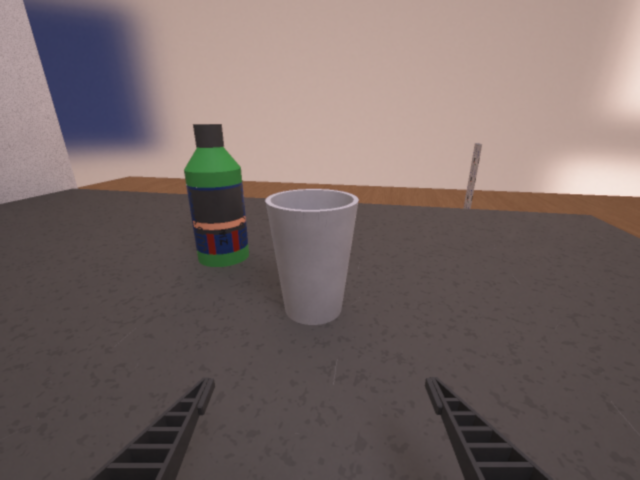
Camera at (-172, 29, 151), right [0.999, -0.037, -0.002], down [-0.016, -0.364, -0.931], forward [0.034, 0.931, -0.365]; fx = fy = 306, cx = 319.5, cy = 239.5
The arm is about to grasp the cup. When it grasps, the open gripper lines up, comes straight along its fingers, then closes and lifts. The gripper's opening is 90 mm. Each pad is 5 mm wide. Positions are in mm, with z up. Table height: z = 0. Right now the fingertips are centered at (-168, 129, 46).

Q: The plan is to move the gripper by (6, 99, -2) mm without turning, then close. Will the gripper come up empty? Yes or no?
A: Yes

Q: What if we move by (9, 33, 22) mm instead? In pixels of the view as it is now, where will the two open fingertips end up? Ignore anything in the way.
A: (246, 295) and (424, 295)

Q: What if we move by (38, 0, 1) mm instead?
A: (303, 376) and (511, 376)
